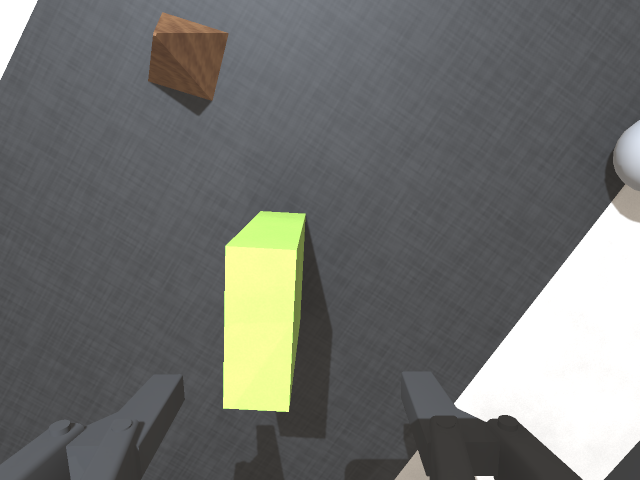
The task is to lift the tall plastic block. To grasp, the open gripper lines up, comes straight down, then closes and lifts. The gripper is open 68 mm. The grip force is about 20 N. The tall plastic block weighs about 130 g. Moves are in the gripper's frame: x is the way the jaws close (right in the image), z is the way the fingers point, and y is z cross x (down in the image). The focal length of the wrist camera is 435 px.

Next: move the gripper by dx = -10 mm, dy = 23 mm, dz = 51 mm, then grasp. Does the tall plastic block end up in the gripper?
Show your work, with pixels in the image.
Open fingertips: [200, 374] and [355, 372]
Their height above the table: 63 mm
Way in: clear.
The fingers overlap it by 27 mm from their tips.
Width at the pads: 25 mm
Once gripped, the pads press on it head-on.
Weight: about 130 g
Center of mass: [272, 292], 30 mm horizontally from the middle of where it's gripped
The pads can hold that.
Answer: Yes
